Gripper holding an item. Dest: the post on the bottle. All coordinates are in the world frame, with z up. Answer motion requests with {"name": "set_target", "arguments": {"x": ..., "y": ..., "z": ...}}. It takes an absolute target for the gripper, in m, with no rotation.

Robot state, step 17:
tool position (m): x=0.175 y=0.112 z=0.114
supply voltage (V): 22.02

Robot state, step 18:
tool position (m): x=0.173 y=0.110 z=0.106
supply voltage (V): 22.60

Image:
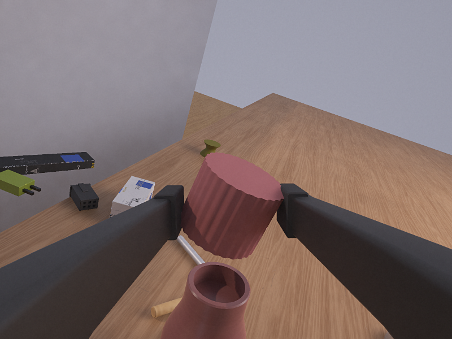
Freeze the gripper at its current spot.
{"name": "set_target", "arguments": {"x": 0.173, "y": 0.110, "z": 0.106}}
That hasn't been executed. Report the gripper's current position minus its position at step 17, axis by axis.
x=-0.002 y=-0.002 z=-0.008
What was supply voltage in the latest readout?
22.60 V
